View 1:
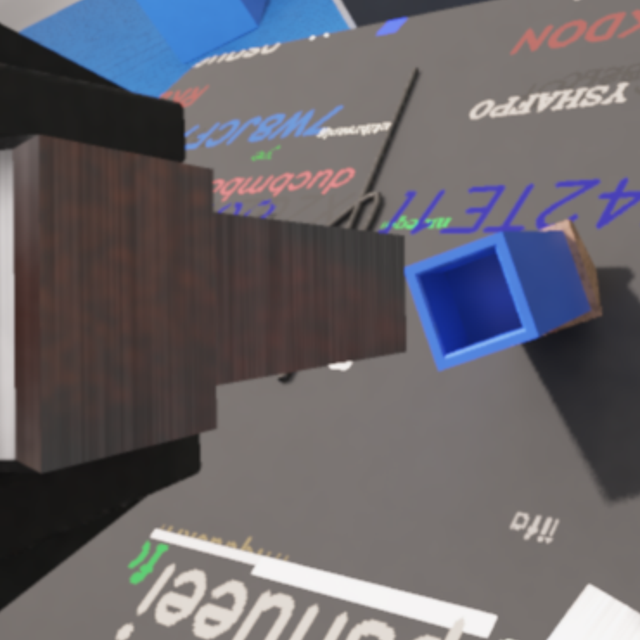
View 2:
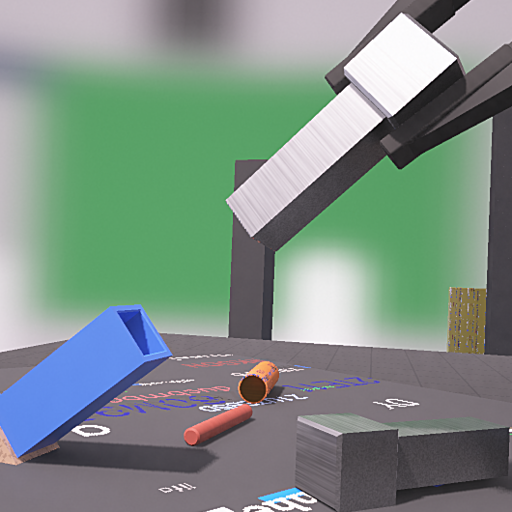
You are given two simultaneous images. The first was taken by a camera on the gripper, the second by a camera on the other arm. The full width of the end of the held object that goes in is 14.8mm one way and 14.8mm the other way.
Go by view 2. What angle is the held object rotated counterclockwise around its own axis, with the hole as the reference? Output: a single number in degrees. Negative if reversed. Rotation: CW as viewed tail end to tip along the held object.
-18
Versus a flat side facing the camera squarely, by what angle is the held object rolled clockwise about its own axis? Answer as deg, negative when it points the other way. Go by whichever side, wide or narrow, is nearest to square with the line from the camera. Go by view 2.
33
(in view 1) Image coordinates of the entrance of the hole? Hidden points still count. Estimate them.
[469, 301]
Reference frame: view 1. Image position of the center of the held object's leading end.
[353, 294]
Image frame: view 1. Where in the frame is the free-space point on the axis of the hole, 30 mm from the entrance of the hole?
[409, 317]
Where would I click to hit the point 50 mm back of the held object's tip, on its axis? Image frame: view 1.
[71, 302]
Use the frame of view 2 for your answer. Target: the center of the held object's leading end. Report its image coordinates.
[250, 226]
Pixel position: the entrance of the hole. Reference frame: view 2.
[142, 331]
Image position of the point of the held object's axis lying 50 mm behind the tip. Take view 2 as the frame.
[392, 99]
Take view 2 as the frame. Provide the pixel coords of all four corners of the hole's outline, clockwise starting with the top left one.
[117, 312], [141, 310], [166, 350], [144, 354]
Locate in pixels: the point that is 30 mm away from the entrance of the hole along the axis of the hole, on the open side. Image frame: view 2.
[218, 273]
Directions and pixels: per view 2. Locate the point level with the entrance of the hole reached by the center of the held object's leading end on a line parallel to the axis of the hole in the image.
[133, 318]
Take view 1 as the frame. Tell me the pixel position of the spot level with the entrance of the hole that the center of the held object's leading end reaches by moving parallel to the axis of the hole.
[459, 276]
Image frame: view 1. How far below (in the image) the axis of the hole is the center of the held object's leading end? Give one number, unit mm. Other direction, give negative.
-4.7
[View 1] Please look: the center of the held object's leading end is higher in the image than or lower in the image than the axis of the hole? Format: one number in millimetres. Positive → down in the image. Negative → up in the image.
-4.7
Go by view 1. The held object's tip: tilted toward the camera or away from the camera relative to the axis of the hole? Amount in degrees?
Toward, 1 degree
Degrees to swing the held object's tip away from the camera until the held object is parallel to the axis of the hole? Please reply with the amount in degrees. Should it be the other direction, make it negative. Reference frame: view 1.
1
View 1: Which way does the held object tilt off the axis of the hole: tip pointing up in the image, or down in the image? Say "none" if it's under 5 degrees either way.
none
